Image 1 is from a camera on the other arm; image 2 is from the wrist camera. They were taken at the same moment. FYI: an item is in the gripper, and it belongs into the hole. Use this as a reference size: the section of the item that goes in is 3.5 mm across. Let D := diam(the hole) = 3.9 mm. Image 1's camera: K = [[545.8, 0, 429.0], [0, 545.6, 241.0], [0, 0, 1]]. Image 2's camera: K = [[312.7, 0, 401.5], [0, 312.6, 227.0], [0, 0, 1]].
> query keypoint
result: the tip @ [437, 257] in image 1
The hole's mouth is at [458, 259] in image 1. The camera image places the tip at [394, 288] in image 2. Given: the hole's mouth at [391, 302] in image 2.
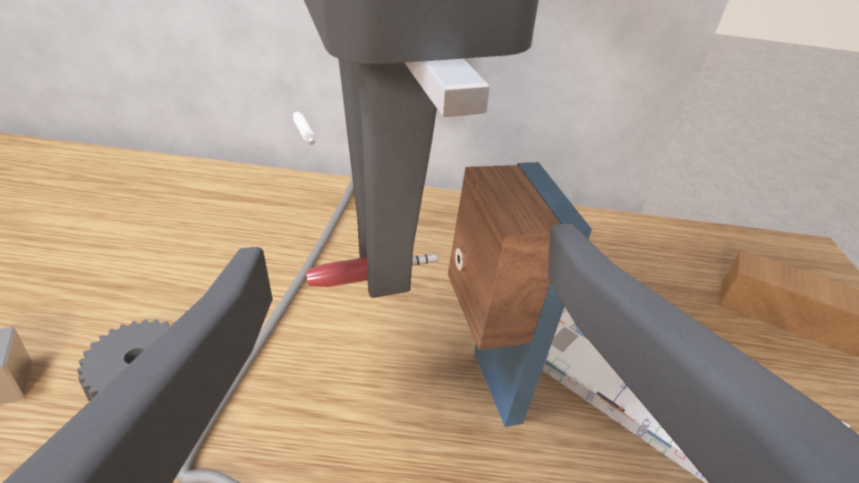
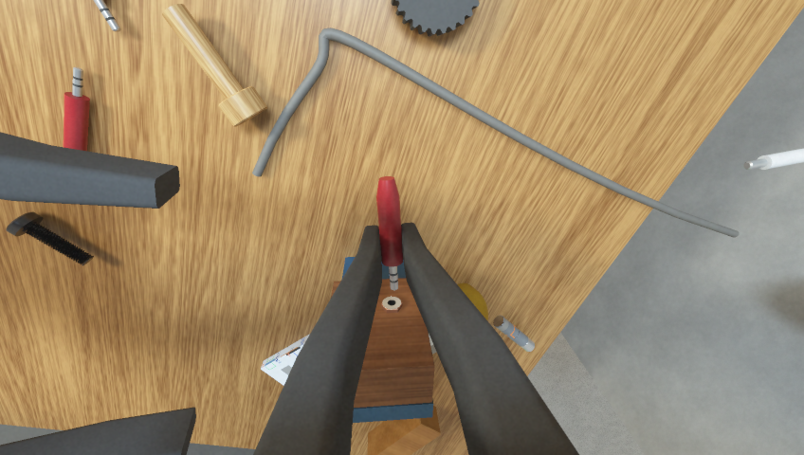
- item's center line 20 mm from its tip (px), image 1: [387, 265]
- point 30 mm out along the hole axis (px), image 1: [383, 265]
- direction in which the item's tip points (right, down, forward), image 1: [0.95, -0.15, 0.26]
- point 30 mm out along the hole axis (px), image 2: [390, 246]
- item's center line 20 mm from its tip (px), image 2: [391, 248]
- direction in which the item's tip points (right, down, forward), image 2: [0.05, 0.91, 0.41]
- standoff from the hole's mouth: 8.5 mm
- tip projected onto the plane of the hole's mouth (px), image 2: [394, 303]
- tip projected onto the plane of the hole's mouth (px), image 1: [458, 255]
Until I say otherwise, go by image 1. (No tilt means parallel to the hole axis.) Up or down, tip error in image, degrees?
Up 4°
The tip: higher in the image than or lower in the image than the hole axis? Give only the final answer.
higher
